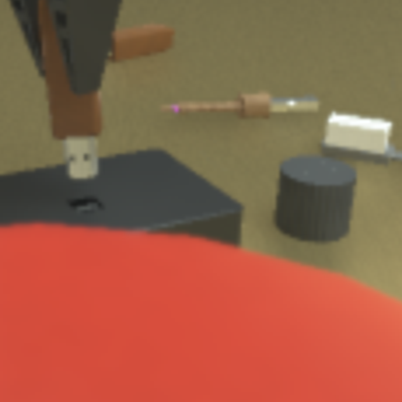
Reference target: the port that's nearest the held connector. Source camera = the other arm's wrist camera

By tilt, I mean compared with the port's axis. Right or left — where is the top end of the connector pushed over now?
It is pushed over to the left.
